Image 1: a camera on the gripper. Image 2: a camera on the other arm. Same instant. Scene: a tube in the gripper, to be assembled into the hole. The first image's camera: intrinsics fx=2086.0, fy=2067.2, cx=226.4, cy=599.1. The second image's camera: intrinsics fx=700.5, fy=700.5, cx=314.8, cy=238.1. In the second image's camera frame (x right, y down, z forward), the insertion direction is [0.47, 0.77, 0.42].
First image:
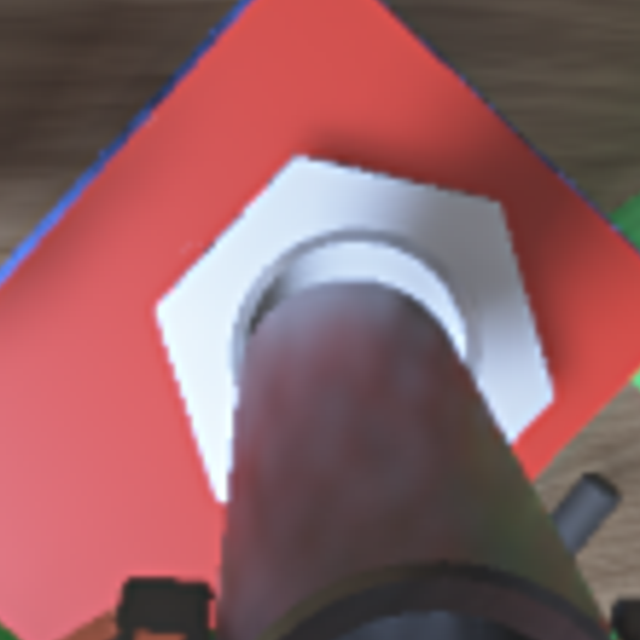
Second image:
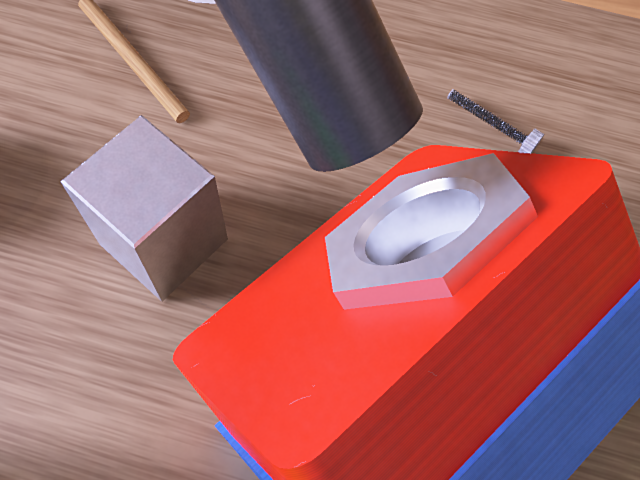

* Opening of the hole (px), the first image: (355, 354)
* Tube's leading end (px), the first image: (350, 392)
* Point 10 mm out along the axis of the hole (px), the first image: (358, 367)
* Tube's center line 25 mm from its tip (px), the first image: (358, 433)
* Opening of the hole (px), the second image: (417, 219)
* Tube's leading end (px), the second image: (364, 134)
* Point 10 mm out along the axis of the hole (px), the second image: (398, 183)
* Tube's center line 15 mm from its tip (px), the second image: (332, 73)
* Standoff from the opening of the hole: 24.0 mm
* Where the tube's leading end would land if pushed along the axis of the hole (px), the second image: (410, 222)
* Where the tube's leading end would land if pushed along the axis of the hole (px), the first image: (343, 359)
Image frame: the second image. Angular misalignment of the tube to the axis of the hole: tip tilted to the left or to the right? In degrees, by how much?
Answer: 0°
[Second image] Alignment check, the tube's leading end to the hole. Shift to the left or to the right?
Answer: Right
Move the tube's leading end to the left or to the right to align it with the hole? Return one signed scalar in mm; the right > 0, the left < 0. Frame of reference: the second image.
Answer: 1.7
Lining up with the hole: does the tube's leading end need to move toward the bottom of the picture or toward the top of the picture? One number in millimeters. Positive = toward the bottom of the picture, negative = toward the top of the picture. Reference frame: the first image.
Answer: -0.6
